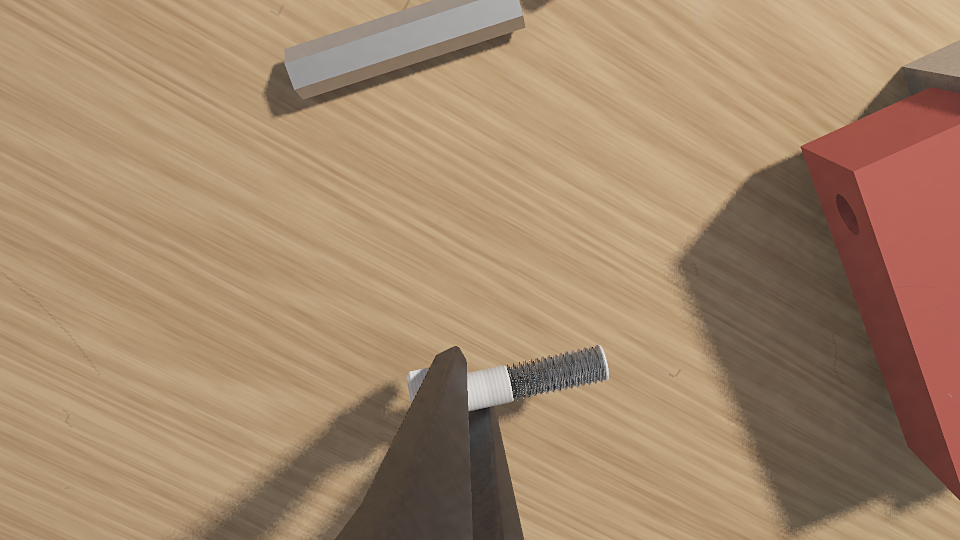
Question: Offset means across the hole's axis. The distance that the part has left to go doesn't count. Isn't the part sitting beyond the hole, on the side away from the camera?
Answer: Yes

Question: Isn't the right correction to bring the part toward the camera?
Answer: Yes

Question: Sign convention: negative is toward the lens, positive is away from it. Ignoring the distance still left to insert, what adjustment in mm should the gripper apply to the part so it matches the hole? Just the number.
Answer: -3.7

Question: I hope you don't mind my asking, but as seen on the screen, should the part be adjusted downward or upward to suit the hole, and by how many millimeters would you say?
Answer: Upward, 5.7 mm

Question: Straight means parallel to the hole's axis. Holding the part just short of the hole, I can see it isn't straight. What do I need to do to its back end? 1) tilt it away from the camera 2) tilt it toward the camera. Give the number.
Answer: 1

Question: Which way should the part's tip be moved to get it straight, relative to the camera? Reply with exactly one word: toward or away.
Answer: toward

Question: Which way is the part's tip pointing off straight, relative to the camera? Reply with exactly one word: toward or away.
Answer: away

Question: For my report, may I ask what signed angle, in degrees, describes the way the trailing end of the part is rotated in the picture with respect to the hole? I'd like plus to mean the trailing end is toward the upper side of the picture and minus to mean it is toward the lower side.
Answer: +11.1°

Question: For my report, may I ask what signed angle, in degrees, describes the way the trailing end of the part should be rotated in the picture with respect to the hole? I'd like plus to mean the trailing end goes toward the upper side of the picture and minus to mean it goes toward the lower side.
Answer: -11.1°
